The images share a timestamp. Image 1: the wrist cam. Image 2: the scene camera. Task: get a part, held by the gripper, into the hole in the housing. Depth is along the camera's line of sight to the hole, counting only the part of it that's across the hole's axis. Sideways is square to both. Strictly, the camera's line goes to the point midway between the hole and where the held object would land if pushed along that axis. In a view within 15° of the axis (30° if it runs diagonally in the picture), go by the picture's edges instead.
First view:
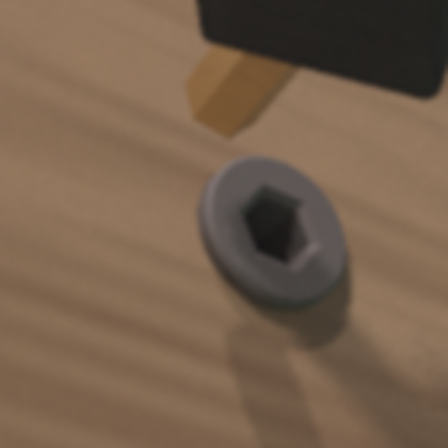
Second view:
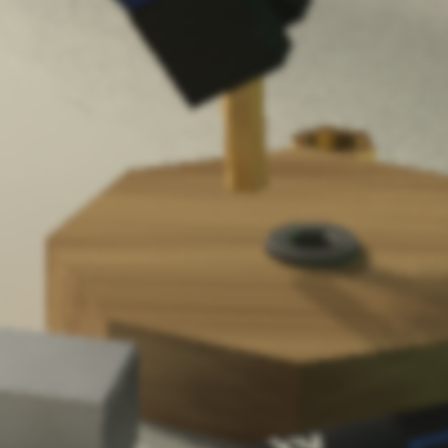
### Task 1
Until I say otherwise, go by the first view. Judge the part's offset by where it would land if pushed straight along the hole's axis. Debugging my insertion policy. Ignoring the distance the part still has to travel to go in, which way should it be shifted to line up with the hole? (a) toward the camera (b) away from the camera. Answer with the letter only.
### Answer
b

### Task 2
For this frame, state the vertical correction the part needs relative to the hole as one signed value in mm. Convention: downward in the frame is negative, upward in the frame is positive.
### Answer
-10.3 mm

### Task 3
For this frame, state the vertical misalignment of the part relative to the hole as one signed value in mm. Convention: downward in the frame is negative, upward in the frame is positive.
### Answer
+10.3 mm

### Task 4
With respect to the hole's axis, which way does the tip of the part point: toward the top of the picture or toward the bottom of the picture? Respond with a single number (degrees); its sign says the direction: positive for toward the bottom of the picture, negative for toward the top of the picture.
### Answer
3

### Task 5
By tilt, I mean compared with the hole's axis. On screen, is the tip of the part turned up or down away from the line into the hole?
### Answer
down

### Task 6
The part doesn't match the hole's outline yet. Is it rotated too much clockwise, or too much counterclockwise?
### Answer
It's rotated too much clockwise.

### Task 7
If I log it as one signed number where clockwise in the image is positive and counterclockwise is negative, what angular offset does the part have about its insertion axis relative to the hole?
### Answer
11°
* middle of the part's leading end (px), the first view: [217, 106]
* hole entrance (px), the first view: [280, 227]
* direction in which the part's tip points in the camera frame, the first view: [-0.52, 0.30, 0.80]
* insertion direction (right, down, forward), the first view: [-0.57, 0.28, 0.77]
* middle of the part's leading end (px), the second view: [247, 187]
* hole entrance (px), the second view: [312, 238]
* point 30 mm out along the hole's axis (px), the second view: [320, 46]
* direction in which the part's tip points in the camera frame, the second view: [0.09, 0.91, 0.41]
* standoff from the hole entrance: 6.2 mm
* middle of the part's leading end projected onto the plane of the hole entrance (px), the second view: [245, 225]
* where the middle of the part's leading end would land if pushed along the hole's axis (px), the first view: [181, 144]
